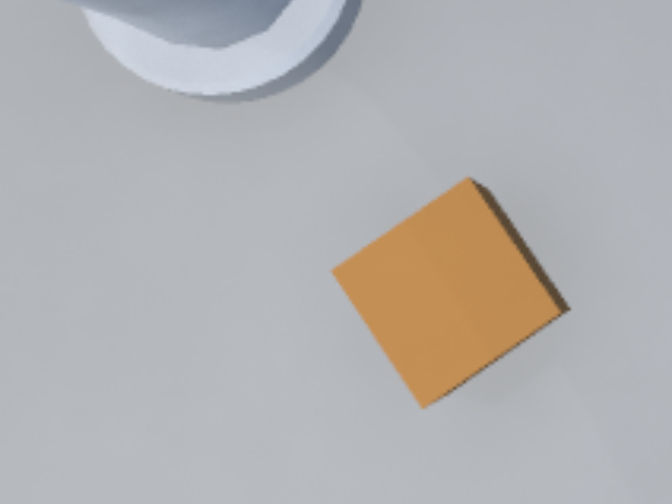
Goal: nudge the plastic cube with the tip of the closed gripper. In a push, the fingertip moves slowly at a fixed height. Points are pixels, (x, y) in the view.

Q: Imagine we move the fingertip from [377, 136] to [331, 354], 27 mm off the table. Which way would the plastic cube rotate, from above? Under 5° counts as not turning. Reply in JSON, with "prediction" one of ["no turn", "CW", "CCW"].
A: {"prediction": "CCW"}
